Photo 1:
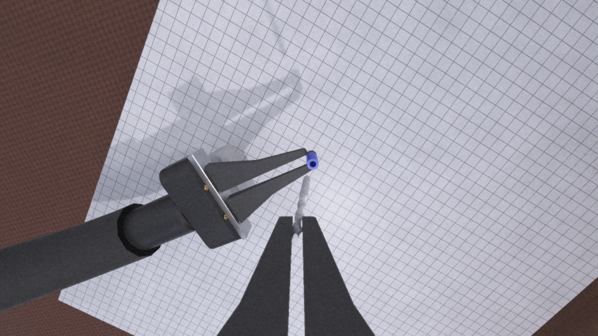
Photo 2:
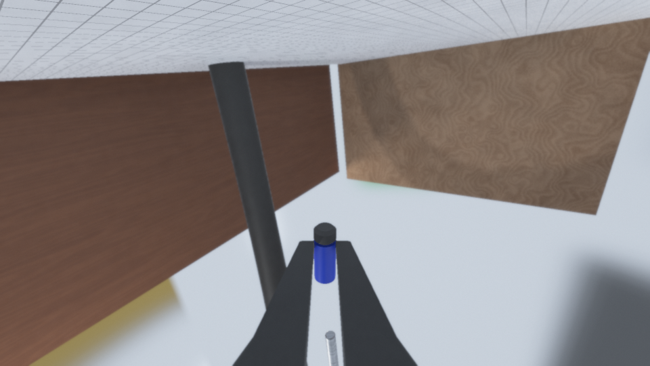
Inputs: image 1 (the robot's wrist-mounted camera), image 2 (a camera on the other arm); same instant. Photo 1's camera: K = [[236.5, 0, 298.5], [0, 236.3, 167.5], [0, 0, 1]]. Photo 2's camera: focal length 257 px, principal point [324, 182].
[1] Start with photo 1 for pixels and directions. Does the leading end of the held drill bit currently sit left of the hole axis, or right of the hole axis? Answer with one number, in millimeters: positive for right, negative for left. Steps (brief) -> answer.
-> Leading end at [306, 178], hole at [312, 164]
Gap along the axis ≈ 30.7 mm
Pushed straight in, it lands at [305, 164]
Its miss has a component of 7.2 px left
Scale that way ≈ 1.22 px/mm
Offset = 7.2 / 1.22 = 5.9 mm
=> -5.9
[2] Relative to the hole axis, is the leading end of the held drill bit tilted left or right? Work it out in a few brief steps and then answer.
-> Leading end at [306, 178]
50 mm back along its center line: [300, 212]
If it were straight, that would be at [310, 217]
The difference has a component of 8.5 px left
At about 1.99 px/mm, that's 8.5 / 1.99 = 4.3 mm
Its back end leans asin(4.3 / 50) = 5° that way, so its leading end points right
=> Right
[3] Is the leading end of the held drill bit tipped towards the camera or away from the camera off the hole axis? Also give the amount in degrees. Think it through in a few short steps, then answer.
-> If it were straight, the held drill bit would be seen about 23° from end-on
It's seen about 20° from end-on
Its back end leans 23 - 20 = 3° towards the camera, so its leading end points away from the camera
=> 3 degrees away
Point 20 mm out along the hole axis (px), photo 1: [314, 173]
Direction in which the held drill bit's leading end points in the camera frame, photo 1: [0.09, -0.29, 0.95]
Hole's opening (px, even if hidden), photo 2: [325, 276]
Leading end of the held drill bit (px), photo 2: [330, 334]
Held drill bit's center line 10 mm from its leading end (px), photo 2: [331, 349]
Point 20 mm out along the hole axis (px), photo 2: [325, 308]
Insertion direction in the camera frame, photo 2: [0.00, -0.92, -0.39]
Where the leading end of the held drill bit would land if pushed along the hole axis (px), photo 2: [330, 285]
